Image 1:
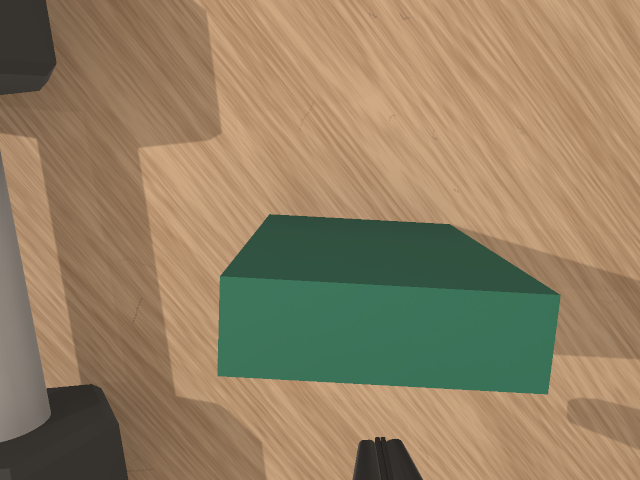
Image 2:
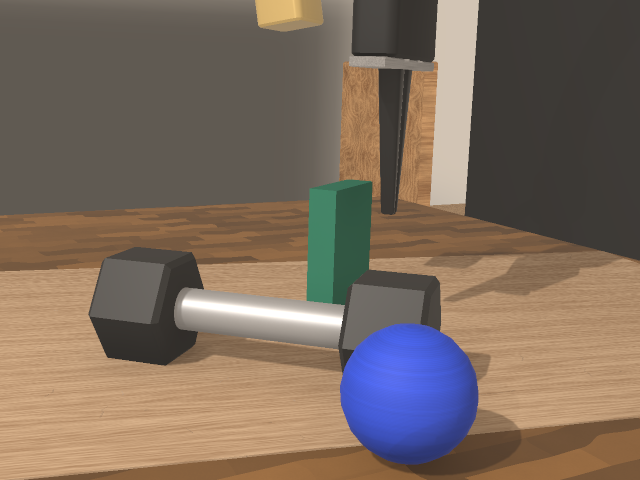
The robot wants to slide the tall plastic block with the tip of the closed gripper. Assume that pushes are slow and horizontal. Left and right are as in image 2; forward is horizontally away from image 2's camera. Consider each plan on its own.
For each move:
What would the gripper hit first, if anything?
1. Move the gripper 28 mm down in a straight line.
Nothing
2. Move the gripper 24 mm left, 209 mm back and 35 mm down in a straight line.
The dumbbell
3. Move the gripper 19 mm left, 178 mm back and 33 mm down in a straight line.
The dumbbell
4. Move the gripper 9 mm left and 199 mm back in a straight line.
Nothing
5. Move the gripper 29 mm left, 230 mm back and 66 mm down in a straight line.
The dumbbell
